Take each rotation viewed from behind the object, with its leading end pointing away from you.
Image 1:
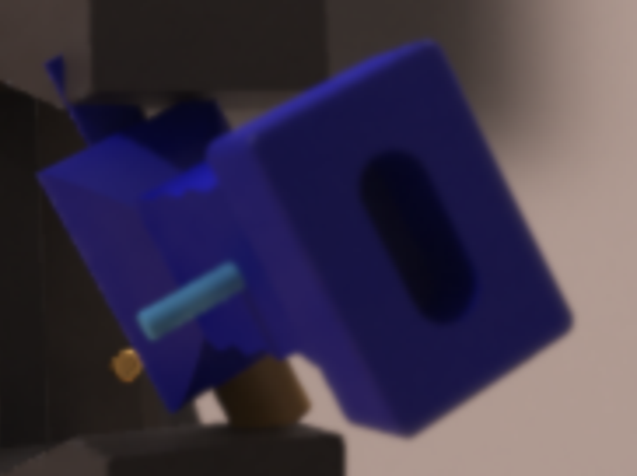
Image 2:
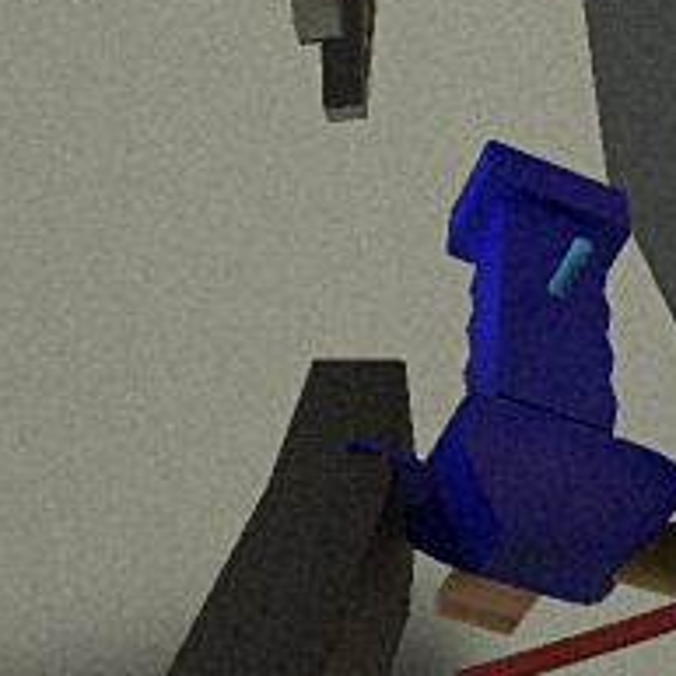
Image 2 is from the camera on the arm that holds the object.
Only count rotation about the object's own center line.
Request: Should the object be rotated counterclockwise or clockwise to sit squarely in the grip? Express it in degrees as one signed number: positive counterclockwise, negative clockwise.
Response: 26
